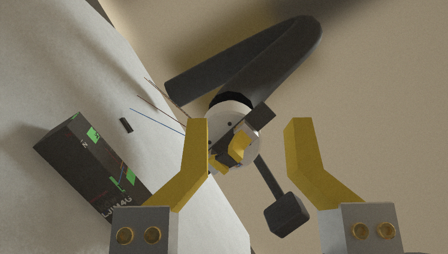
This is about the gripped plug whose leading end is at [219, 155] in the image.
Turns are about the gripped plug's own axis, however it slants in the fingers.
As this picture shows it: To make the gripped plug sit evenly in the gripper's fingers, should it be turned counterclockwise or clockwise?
Counterclockwise
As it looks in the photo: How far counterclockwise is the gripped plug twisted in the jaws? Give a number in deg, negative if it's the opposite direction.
-17
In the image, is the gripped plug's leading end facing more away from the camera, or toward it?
Toward
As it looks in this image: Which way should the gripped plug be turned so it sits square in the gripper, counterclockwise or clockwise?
Counterclockwise
